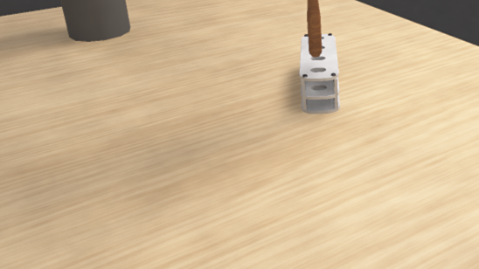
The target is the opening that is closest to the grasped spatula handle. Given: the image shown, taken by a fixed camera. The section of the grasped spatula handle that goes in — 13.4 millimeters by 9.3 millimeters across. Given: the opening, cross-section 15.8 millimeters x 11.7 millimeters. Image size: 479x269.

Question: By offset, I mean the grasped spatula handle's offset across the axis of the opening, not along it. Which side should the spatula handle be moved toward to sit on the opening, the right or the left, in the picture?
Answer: right

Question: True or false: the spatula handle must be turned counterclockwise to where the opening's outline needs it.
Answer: False

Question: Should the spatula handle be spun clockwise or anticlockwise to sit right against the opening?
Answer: clockwise

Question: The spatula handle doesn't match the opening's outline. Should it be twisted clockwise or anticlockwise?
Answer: clockwise
